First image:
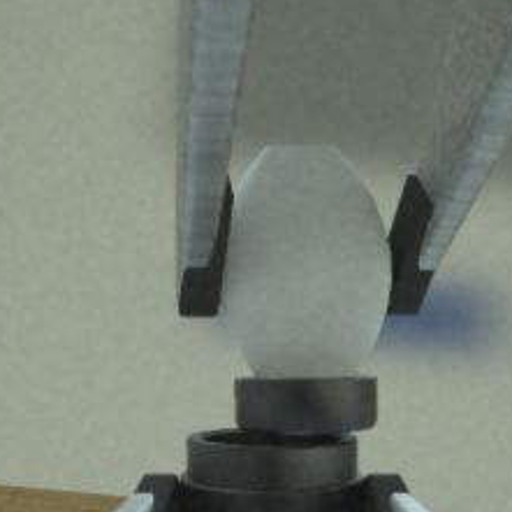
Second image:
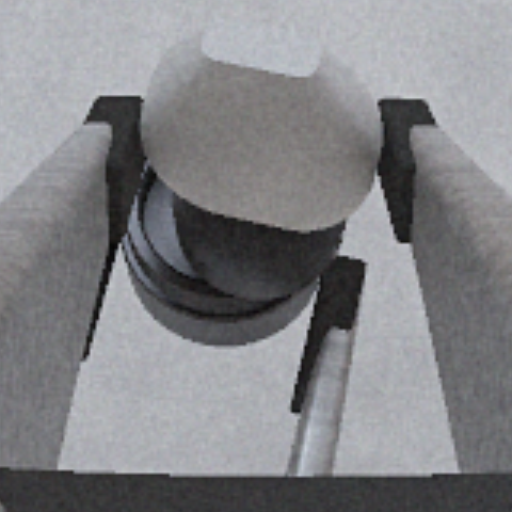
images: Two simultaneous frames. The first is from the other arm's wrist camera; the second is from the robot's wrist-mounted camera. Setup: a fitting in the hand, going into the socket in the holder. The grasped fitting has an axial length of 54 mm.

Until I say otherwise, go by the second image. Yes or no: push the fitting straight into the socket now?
No. Shift the fitting 6.0 mm to the left and 4.2 mm further from the camera. Then push it straight in.
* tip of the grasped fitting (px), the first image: (306, 426)
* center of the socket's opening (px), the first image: (271, 435)
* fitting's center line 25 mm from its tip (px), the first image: (304, 296)
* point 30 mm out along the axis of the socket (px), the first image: (271, 282)
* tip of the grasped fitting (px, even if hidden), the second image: (260, 222)
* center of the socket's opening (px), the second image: (224, 202)
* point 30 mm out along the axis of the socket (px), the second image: (223, 119)
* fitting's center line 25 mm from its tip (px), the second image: (260, 154)
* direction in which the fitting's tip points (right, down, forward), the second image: [0.00, 0.45, 0.90]
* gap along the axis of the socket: 2.1 mm
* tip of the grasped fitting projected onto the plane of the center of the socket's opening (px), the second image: (259, 226)
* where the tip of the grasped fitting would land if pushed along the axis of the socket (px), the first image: (306, 437)
